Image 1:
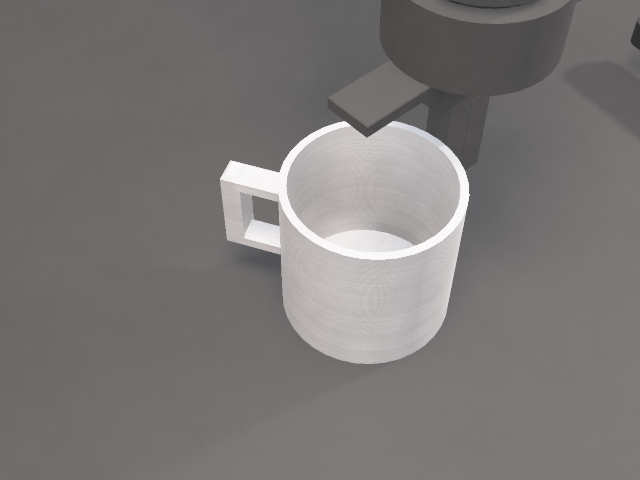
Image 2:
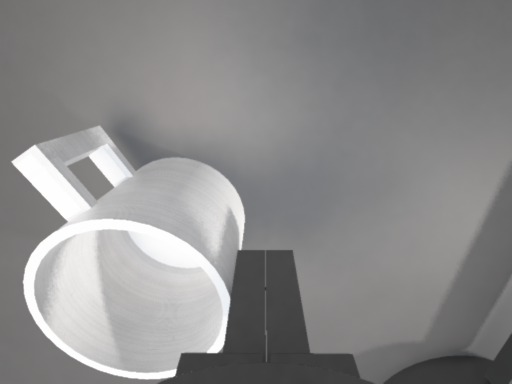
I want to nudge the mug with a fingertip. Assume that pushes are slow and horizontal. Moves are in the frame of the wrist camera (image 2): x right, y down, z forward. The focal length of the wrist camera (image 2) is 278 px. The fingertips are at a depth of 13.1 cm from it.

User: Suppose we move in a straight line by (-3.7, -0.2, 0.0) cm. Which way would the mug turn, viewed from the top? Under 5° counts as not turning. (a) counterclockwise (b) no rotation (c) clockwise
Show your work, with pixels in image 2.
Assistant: The push goes from (265, 258) to (186, 254).
In image 2, it goes mostly left.
The center of mass is at (159, 237). Projected to the push's height, it's at (149, 253).
The push's line passes through the center of mass.
Pushing left, through the center of mass, slides it with almost no turn.
Answer: b

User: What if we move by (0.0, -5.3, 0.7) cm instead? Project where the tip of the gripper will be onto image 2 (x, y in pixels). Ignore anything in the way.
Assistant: (264, 147)

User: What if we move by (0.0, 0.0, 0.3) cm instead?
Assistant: (264, 256)
